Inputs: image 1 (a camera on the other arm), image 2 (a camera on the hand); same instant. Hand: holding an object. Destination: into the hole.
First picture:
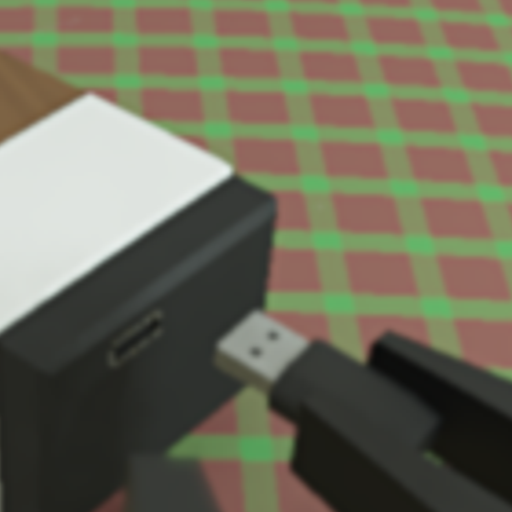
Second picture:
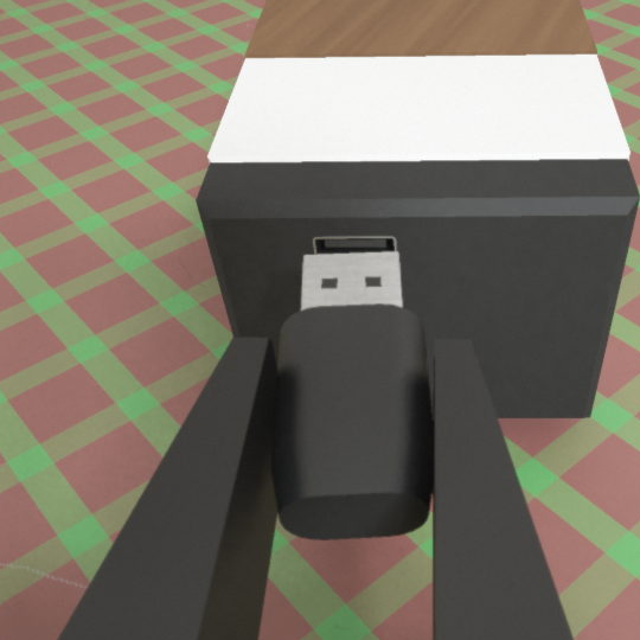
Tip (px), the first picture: (234, 336)
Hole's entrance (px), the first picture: (136, 338)
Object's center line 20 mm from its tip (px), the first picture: (333, 396)
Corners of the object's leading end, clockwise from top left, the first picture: (216, 345), (256, 309), (252, 328), (212, 364)
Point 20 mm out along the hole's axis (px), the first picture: (222, 392)
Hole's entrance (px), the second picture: (355, 251)
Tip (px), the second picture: (352, 265)
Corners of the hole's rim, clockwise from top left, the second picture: (314, 238), (393, 237), (395, 263), (318, 264)
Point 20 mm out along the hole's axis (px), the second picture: (345, 336)
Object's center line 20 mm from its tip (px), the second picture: (353, 384)
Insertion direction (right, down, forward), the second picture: [0.00, -0.75, 0.66]
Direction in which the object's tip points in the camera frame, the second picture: [-0.07, -0.79, 0.61]
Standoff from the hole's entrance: 20 mm
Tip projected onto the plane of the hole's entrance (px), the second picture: (362, 182)
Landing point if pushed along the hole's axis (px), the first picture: (145, 283)

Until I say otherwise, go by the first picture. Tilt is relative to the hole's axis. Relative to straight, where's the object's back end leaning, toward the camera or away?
It's leaning away from the camera.

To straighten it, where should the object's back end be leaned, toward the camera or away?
It should be leaned toward the camera.

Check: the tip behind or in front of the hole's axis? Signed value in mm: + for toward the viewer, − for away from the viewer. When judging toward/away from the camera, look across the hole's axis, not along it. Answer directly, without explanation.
8
